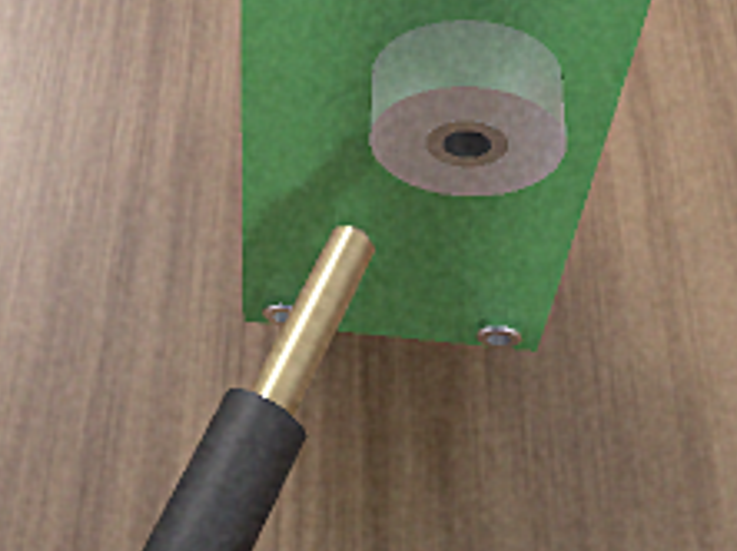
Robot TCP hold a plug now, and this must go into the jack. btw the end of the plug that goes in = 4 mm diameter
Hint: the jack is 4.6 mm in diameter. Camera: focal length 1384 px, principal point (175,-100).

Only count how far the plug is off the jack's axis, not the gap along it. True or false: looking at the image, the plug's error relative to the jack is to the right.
False
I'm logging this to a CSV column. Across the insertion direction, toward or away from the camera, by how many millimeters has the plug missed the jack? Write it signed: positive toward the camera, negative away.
6.0
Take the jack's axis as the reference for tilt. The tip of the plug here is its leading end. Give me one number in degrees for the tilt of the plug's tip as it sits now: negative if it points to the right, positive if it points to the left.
-21°
